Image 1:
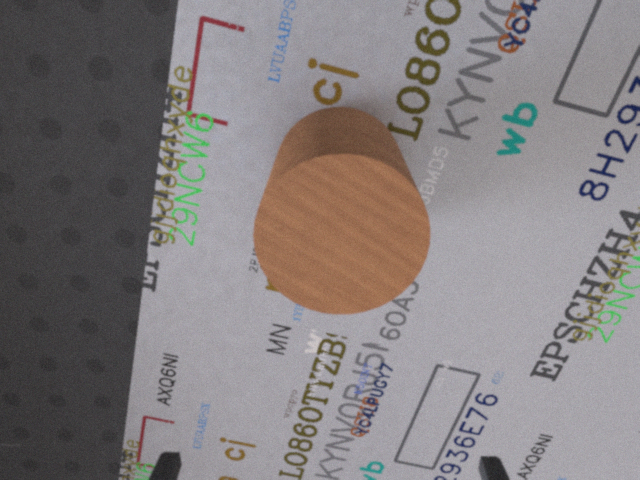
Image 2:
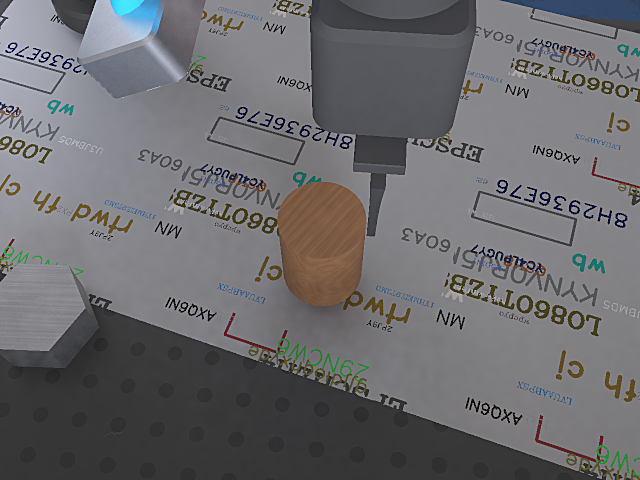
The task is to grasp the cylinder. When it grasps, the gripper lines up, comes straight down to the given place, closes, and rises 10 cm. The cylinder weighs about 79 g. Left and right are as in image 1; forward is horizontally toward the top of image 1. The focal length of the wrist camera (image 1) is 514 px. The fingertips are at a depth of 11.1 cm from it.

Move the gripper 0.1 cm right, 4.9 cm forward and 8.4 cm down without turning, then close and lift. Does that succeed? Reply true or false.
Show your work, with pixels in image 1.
Open fingertips: (235, 138) and (434, 138)
Their height above the table: 3.5 cm
Way in: clear.
The fingers overlap it by 3.0 cm from their tips.
They meet a corner or a slope.
That's too steep for friction to hold.
Answer: false
